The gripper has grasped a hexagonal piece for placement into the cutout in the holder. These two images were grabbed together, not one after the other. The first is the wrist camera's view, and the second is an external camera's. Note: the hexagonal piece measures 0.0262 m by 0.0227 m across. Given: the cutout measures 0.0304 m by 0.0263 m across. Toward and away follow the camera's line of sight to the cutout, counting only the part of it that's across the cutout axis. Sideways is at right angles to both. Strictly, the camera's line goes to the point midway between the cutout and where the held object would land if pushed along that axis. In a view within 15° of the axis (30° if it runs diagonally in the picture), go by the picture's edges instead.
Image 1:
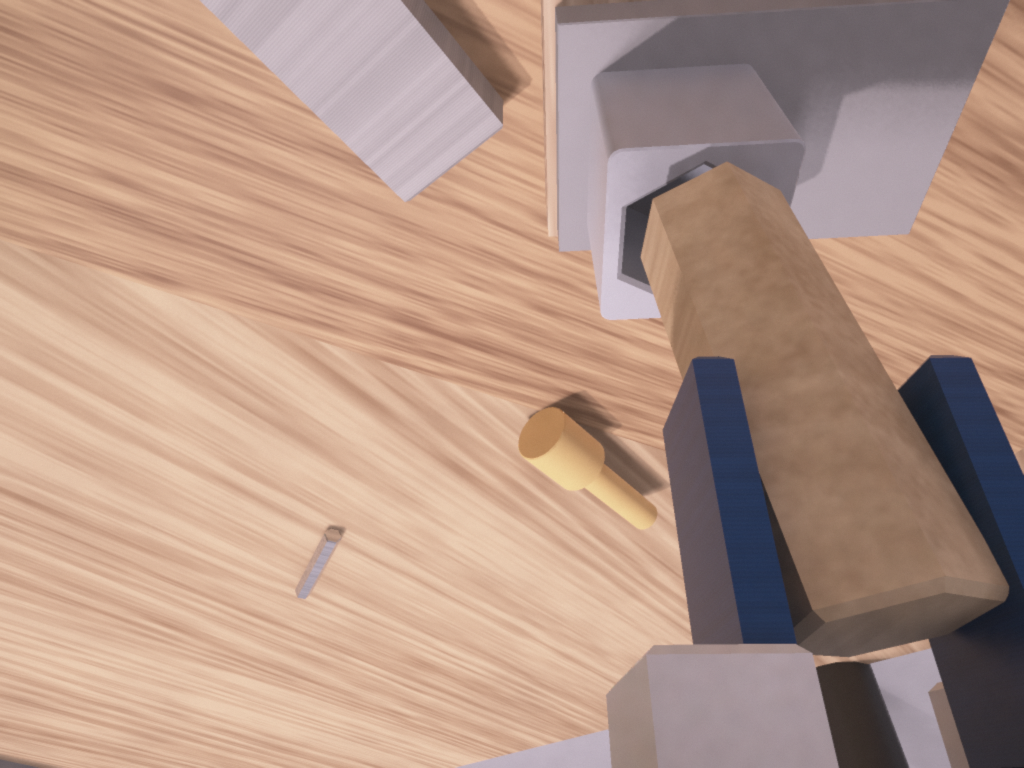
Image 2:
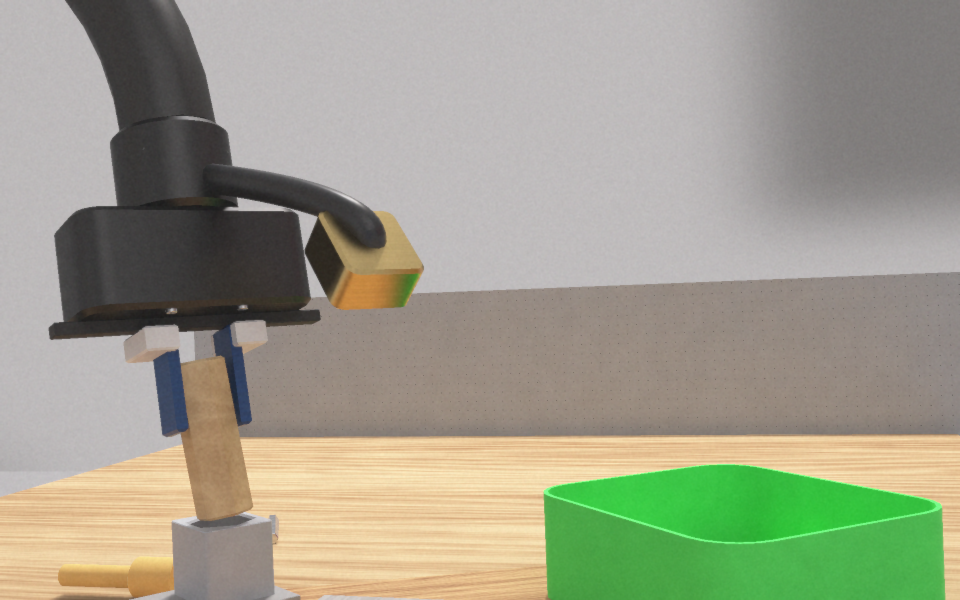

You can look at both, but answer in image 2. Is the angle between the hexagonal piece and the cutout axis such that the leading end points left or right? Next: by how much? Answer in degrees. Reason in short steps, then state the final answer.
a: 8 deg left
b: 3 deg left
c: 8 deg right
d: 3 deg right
Leading end at (225, 514)
50 mm back along its center line: (205, 409)
If it were straight, that would be at (221, 407)
The difference has a component of 16.3 px left
At about 2.22 px/mm, that's 16.3 / 2.22 = 7.3 mm
Its back end leans asin(7.3 / 50) = 8° that way, so its leading end points right
So: c

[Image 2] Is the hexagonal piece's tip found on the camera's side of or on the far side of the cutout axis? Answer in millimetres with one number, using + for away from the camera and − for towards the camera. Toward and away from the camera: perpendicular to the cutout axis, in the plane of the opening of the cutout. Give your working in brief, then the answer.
Image 2: leading end at (225, 514), cutout at (221, 520)
Image 1: leading end at (706, 220), cutout at (693, 240)
Let g be the gap along the axis, d the offset away from image 2's camera, and s the offset to the right in image 2
s ≈ 2.2 mm
In image 2 it looks 2.2 mm out along the axis: 0.98 g + 0.2 d = 2.2
In image 1 it looks 3.2 mm across the axis (right is positive): -0.75 d - 0.66 s = 3.2
Solving: g = 3.5 mm, d = -6.2 mm
So: -6.2

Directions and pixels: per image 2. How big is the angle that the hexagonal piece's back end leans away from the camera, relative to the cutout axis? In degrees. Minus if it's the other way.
4

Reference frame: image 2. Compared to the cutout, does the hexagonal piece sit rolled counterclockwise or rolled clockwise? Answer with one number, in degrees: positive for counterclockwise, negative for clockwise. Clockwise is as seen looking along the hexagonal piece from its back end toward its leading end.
-3

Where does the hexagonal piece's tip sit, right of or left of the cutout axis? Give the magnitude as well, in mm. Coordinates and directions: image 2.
2.2 mm right

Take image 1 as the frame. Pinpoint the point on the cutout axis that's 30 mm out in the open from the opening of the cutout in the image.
(729, 346)

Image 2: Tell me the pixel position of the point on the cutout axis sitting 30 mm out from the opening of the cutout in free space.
(218, 456)

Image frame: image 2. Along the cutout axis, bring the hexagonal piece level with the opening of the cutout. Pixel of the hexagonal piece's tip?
(226, 522)

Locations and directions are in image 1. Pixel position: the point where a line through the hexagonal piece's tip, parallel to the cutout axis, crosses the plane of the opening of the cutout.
(702, 210)

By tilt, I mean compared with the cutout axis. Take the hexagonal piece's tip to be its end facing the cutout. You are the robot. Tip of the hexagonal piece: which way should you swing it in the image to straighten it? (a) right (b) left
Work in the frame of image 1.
a

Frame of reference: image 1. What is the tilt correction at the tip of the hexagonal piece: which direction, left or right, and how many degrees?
Right, 2°
